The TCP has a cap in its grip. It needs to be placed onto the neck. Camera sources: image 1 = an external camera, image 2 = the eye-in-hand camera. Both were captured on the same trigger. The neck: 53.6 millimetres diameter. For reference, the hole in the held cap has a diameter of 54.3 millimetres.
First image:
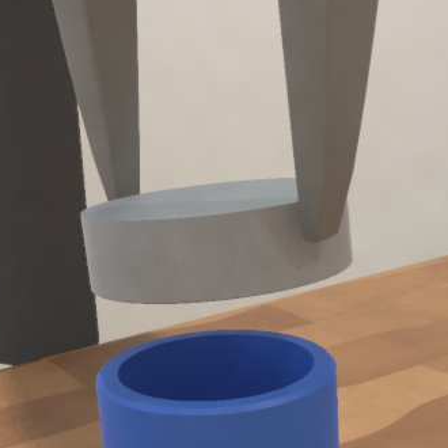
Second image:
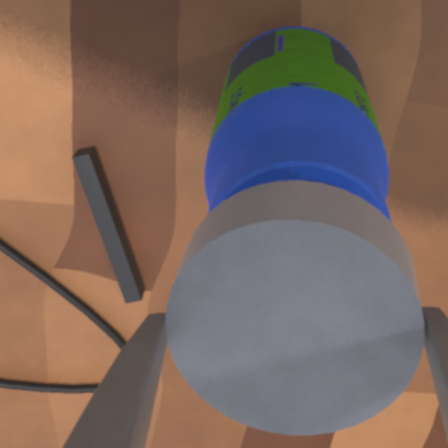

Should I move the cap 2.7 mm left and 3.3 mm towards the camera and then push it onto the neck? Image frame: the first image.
Not yet. Swing the cap's back end 3 degrees right and 3 degrees towards the camera, pivoting on its leading end. Then make that move, and guide it straight on.
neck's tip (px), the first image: [215, 364]
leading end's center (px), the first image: [221, 272]
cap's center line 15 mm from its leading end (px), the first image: [214, 205]
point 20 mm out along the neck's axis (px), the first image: [209, 278]
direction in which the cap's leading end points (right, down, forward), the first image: [0.11, 0.97, 0.22]
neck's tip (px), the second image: [299, 249]
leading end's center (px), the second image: [297, 284]
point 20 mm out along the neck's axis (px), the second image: [300, 297]
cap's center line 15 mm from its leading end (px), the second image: [294, 327]
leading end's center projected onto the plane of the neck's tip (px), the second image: [296, 236]
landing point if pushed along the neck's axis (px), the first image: [227, 359]
